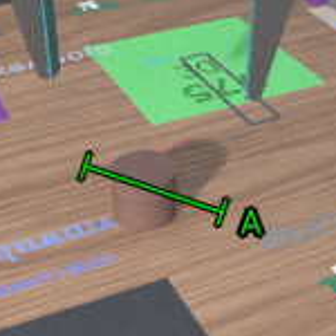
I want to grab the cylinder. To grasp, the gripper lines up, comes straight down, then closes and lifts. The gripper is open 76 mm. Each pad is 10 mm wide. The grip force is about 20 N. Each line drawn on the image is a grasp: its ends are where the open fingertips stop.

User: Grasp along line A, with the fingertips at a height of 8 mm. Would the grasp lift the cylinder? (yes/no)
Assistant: yes
